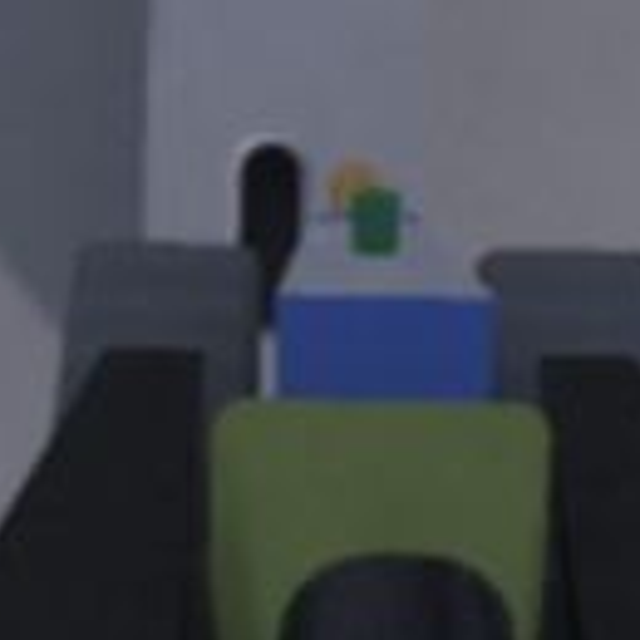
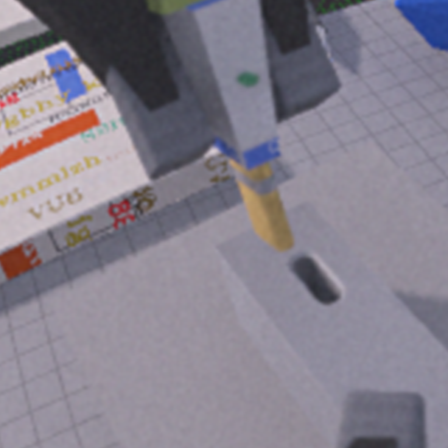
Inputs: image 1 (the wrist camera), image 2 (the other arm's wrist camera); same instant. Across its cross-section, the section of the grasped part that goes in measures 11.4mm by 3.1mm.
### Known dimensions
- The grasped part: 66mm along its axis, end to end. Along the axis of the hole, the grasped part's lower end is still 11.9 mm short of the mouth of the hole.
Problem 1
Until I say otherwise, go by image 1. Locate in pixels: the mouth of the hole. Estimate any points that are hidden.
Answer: (269, 236)
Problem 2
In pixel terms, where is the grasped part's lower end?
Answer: (354, 249)
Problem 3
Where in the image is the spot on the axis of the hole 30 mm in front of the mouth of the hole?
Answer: (265, 255)
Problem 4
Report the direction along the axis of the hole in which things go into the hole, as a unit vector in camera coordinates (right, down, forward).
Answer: [-0.03, 0.06, 1.00]
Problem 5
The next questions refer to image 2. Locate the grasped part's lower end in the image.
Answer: (274, 238)
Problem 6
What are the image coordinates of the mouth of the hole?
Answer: (315, 277)
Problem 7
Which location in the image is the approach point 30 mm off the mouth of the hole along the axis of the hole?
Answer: (287, 131)
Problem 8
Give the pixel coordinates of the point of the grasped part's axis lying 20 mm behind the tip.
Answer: (235, 119)
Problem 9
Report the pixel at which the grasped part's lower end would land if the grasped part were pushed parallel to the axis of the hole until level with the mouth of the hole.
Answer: (287, 290)
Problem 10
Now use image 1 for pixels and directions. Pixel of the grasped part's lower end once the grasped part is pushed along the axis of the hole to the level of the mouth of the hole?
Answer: (348, 242)
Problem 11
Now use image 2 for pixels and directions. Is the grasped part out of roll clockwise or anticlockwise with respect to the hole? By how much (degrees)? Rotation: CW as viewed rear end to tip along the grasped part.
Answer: 0°
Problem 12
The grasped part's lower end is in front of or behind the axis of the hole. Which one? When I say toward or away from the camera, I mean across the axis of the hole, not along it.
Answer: in front
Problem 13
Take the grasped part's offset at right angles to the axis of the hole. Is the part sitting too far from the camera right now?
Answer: No
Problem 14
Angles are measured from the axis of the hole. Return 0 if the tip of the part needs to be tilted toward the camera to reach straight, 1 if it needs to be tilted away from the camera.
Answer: 1
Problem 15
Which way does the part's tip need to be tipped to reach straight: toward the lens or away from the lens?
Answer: Away from the lens, by 17°.
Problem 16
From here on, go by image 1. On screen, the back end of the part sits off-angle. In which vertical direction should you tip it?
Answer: Up
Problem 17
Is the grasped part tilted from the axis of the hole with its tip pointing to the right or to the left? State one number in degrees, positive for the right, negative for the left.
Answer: 1
